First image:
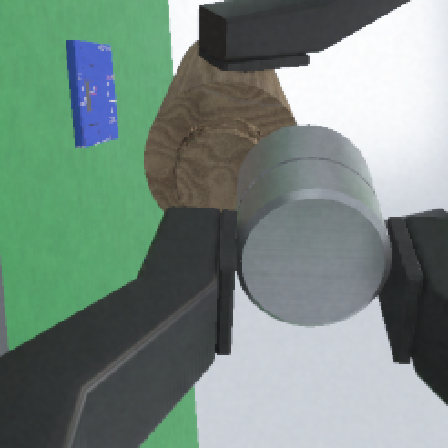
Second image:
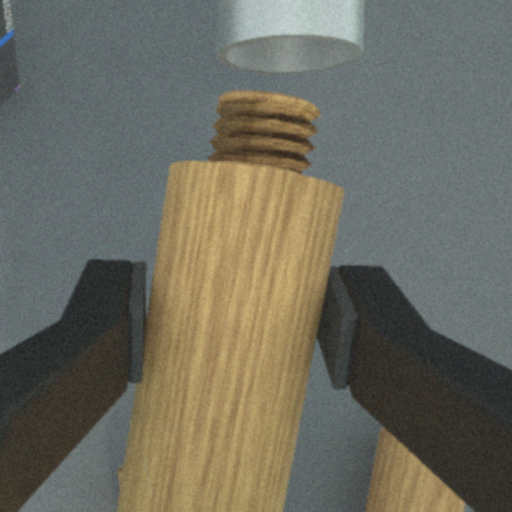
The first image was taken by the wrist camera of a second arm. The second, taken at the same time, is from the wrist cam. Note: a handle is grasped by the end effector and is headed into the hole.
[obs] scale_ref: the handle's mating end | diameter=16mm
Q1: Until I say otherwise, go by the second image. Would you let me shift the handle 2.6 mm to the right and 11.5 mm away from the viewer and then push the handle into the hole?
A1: Not yet. That move goes the wrong way. Tilt the handle's rear end 8 degrees to the right, pivoting on its leading end. Shift the handle 2.6 mm to the right and 11.5 mm toward the viewer. Then slide it straight in.
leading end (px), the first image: [224, 180]
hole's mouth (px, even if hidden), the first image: [303, 187]
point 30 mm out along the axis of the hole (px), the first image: [294, 119]
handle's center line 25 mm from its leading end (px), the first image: [224, 144]
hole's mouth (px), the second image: [288, 55]
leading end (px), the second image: [269, 103]
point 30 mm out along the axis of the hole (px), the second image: [282, 274]
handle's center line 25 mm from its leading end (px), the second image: [240, 265]
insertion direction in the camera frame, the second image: [0.02, -1.00, -0.03]
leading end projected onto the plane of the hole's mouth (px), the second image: [269, 77]
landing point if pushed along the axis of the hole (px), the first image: [223, 190]
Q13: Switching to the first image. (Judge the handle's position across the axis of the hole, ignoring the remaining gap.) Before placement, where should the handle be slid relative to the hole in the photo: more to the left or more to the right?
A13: It should be slid more to the right.
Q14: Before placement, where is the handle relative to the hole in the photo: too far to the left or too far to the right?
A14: It's too far to the left.
